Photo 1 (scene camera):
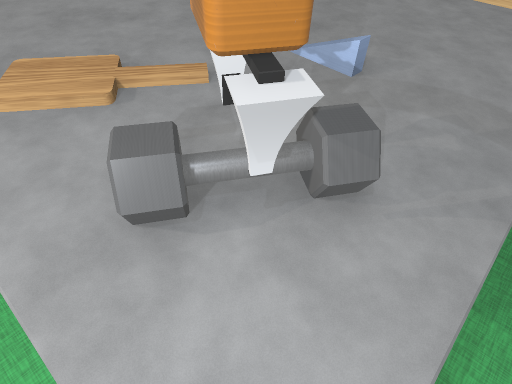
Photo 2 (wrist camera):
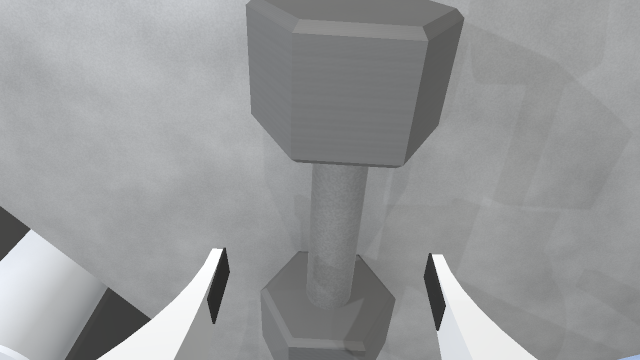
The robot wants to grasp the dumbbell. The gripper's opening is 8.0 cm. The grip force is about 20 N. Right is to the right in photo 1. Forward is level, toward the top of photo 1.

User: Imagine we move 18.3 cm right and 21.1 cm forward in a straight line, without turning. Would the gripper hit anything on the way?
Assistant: Yes.
